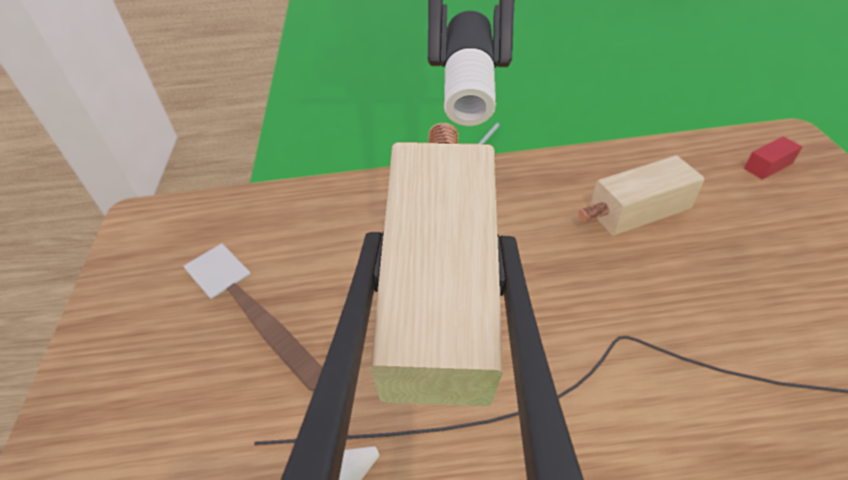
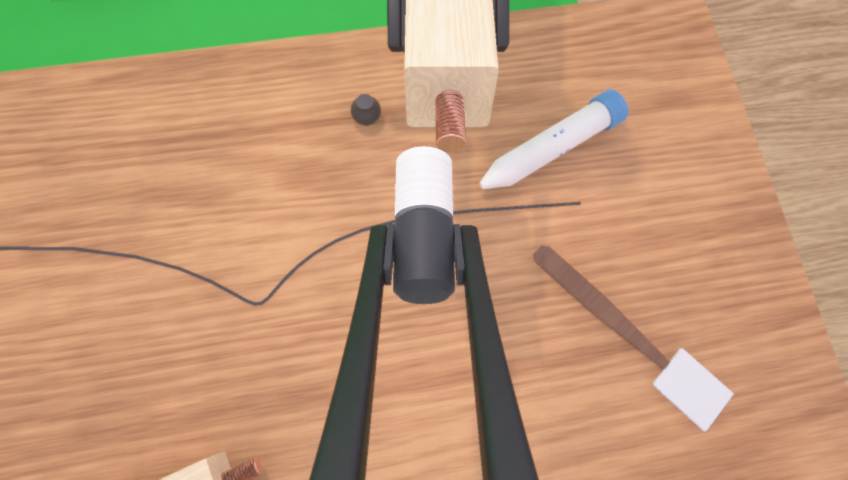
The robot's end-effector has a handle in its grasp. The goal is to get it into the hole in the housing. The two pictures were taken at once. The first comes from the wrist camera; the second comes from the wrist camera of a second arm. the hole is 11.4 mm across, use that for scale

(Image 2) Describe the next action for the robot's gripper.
Move the handle 8.7 mm left and 3.3 mm towards the camera. Then slide it straight in.
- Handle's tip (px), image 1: (443, 133)
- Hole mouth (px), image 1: (469, 107)
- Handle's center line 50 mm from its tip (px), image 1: (439, 260)
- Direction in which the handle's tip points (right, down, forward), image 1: [0.04, -0.84, 0.54]
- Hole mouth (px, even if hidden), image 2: (423, 162)
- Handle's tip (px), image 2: (450, 144)
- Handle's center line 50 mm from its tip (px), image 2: (447, 33)
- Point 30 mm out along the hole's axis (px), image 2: (423, 88)
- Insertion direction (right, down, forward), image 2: [0.00, 0.90, -0.44]
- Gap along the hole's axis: 9.1 mm
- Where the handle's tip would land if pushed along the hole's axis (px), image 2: (451, 168)
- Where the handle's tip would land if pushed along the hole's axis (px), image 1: (444, 114)
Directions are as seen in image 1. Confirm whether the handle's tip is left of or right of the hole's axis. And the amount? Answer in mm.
Left, 8.9 mm
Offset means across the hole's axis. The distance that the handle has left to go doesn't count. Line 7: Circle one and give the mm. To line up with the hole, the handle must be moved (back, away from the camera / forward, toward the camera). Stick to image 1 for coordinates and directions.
Forward, toward the camera, 2.8 mm
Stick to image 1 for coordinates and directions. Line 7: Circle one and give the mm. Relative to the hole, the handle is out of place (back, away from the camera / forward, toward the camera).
Back, away from the camera, 2.8 mm
